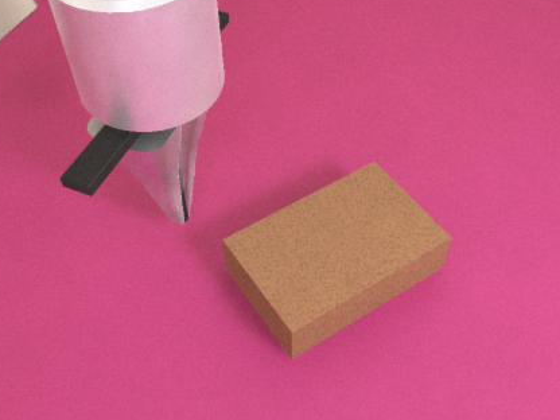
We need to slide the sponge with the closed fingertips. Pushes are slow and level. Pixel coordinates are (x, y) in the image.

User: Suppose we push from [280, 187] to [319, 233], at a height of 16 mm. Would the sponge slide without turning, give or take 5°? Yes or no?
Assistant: Yes
